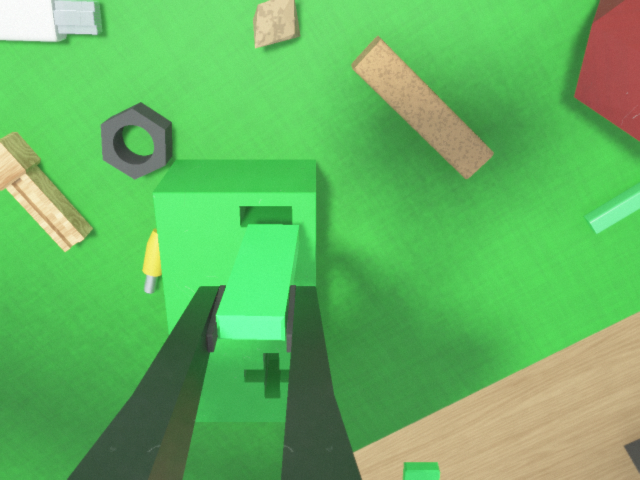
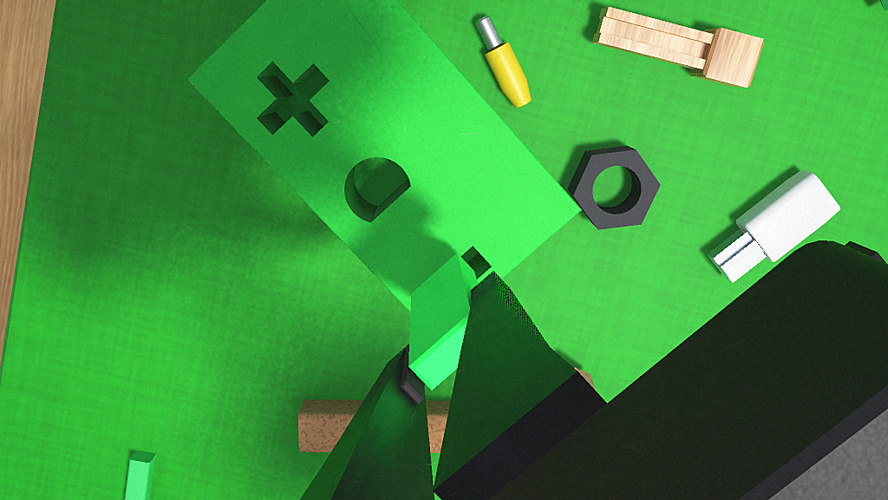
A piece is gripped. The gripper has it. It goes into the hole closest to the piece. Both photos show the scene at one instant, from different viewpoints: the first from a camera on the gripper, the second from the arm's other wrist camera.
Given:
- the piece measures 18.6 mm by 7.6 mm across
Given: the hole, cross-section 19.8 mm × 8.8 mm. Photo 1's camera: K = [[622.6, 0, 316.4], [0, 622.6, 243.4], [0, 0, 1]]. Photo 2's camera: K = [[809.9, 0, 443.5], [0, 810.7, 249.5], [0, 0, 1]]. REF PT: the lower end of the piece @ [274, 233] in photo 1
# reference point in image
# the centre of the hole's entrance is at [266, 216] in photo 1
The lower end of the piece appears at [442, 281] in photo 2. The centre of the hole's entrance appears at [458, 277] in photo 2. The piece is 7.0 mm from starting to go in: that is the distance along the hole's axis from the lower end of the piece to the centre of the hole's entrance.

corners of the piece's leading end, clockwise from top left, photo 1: [251, 225], [296, 226], [296, 240], [251, 239]
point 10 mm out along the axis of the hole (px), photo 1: [264, 227]
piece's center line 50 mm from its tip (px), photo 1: [257, 301]
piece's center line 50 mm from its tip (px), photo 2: [448, 331]
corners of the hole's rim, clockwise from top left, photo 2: [425, 287], [472, 245], [491, 266], [444, 307]
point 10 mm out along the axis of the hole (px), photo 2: [459, 285]
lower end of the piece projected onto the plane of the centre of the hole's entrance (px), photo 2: [442, 275]
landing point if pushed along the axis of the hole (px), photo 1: [275, 225]

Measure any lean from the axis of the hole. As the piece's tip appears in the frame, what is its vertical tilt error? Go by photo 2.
Tip tilted down

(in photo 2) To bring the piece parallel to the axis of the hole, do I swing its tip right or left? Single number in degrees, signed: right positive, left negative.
1

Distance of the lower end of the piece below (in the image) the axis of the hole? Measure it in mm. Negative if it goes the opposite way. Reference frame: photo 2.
0
